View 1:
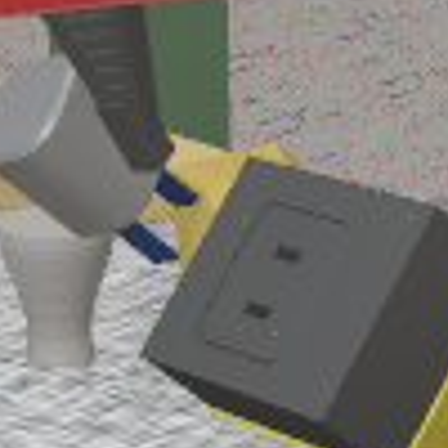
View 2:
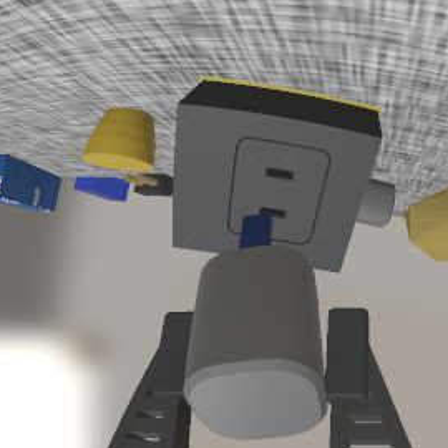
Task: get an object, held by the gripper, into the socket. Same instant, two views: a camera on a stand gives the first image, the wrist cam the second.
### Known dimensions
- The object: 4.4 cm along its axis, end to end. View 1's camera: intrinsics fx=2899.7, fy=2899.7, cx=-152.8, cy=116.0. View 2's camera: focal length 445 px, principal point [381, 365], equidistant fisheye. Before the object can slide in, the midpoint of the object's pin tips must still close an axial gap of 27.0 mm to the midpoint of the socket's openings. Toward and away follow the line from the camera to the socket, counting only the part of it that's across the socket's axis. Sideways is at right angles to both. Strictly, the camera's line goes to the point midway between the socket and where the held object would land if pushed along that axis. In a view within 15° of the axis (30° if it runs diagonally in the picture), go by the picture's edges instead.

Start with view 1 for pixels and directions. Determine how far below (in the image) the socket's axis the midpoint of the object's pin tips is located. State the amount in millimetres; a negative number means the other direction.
+3.2
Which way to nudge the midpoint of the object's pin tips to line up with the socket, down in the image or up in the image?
Up
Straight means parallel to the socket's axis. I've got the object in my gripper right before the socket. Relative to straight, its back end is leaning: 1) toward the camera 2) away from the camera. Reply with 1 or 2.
2
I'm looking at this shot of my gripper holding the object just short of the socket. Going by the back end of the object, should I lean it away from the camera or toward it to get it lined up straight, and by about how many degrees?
Toward the camera, 6.6°
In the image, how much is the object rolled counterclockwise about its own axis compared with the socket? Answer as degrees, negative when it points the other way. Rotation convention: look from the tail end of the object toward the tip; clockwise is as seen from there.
+16.7
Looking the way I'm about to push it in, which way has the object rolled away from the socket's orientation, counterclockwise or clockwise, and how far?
Counterclockwise, 16.7°.
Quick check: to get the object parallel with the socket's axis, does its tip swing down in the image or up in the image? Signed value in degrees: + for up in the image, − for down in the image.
+0.8
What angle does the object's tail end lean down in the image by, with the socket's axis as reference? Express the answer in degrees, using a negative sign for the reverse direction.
-0.8
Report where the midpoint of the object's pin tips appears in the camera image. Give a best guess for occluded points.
[178, 231]
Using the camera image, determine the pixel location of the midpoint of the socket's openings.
[271, 282]
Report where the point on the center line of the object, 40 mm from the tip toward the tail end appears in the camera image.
[35, 117]
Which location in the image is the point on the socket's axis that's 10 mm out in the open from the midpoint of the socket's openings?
[240, 258]
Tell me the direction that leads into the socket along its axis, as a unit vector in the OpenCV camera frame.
[0.68, 0.49, 0.55]
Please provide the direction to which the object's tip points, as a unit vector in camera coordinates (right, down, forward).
[0.71, 0.54, 0.45]
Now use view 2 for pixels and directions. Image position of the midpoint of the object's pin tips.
[262, 238]
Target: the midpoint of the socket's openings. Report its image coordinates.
[275, 193]
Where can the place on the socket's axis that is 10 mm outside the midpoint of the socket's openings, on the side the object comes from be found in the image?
[271, 212]
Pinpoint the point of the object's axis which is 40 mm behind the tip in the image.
[257, 389]
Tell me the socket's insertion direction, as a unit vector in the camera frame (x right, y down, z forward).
[-0.06, -0.77, 0.63]
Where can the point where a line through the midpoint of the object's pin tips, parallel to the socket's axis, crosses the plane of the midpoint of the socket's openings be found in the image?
[277, 183]
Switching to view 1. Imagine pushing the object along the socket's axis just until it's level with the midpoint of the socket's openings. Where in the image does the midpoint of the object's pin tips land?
[263, 296]
